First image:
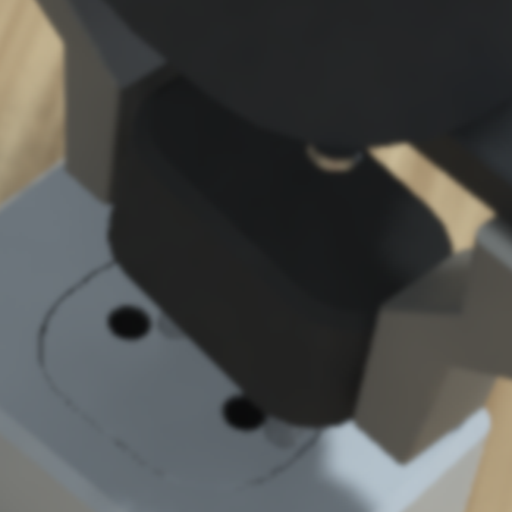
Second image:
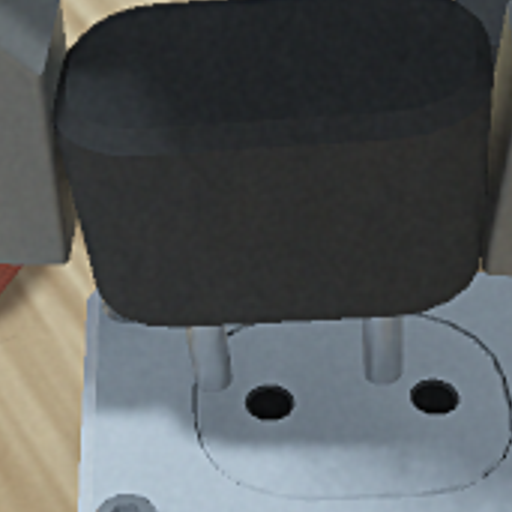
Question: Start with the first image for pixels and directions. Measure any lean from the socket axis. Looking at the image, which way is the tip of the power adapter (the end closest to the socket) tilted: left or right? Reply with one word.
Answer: left

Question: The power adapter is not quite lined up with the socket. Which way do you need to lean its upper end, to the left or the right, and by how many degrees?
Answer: To the left, 5°

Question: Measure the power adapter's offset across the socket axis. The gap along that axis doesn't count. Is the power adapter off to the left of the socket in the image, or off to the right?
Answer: It's off to the right.

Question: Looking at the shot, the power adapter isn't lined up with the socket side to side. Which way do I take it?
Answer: Left

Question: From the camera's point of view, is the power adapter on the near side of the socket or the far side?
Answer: The near side.

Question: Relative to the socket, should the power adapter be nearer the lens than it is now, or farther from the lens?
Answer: Farther

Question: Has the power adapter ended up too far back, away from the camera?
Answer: No

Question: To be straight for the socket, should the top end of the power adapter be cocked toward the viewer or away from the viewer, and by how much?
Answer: Away from the viewer, 3°

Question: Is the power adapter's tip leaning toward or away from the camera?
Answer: It's leaning away from the camera.

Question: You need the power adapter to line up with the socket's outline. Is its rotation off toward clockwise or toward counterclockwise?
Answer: It's off toward clockwise.
